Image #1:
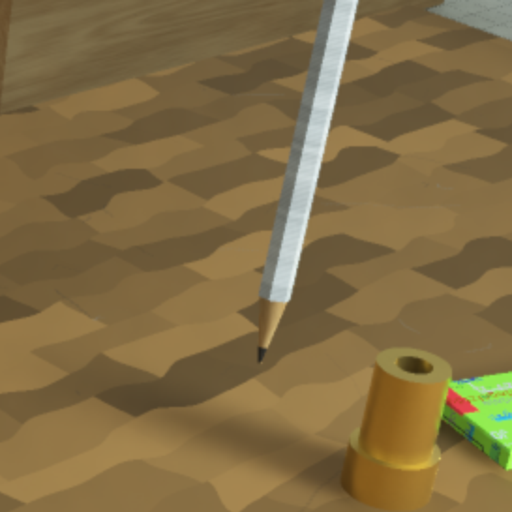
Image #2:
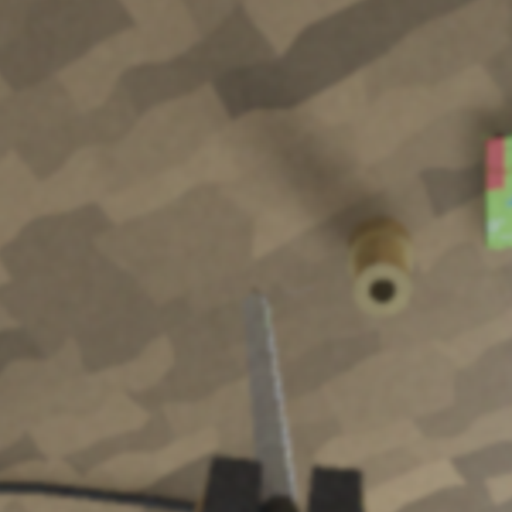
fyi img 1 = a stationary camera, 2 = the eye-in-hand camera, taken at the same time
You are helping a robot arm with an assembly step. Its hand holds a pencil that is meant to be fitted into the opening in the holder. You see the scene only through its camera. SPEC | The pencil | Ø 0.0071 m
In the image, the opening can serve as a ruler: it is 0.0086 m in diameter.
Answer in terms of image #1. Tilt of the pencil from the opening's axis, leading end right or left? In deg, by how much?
1° left

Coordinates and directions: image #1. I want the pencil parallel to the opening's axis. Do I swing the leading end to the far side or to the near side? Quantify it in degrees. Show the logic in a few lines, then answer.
If it were straight, the pencil would be seen about 64° from end-on
It's seen about 76° from end-on
Its rear end leans 76 - 64 = 12° to the far side, so its leading end points to the near side
So: 12° to the far side

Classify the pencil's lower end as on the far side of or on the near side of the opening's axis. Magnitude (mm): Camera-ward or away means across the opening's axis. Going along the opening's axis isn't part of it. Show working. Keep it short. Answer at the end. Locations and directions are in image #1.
Image #1: leading end at x=259, y=362, opening at x=414, y=365
Image #2: leading end at x=253, y=287, opening at x=382, y=290
Let g be the gap along the axis, d the offset away from image #1's camera, and s the offset to the right in image #1
s ≈ -33.5 mm
In image #1 it looks -6.6 mm out along the axis: 0.9 g + 0.43 d + 0.02 s = -6.6
In image #2 it looks -4.1 mm out along the axis: 0.44 g - 0.7 d + 0.56 s = -4.1
Solving: g = 2.6 mm, d = -19.3 mm
So: 19.3 mm to the near side
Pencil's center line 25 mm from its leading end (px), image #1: x=284, y=252
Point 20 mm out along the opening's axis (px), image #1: x=433, y=285
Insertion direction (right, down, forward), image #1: [-0.10, 0.85, 0.52]
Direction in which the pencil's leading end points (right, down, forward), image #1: [-0.16, 0.93, 0.34]
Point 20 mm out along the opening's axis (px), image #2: x=384, y=322
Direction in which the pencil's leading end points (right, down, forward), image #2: [-0.05, -0.45, 0.89]
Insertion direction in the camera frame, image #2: [0.07, -0.59, 0.81]
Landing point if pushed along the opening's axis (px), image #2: x=254, y=284
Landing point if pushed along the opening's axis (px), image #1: x=257, y=372
